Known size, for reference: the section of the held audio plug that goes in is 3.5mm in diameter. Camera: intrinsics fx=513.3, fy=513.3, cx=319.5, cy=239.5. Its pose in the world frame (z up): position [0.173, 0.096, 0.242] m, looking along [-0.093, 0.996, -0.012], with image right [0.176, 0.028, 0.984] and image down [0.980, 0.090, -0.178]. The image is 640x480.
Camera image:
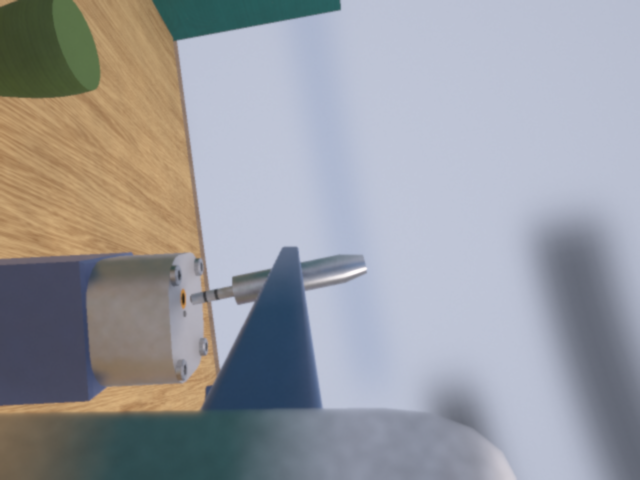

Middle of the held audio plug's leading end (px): (191, 299)
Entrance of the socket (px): (183, 298)
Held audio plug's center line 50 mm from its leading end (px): (349, 267)
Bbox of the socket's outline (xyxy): [181, 292, 184, 305]
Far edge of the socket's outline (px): (184, 298)
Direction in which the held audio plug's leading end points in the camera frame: [-0.98, 0.20, 0.00]
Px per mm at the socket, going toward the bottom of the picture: 3.2
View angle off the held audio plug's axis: 75 degrees
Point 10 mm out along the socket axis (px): (215, 297)
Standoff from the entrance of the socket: 3 mm
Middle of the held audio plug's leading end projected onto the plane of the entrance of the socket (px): (182, 300)

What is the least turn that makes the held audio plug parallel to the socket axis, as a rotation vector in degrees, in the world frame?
[0, 9, 0]

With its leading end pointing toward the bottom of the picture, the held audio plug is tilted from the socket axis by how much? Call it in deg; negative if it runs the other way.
9

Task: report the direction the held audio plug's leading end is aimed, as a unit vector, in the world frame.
[0.03, -0.01, -1.00]
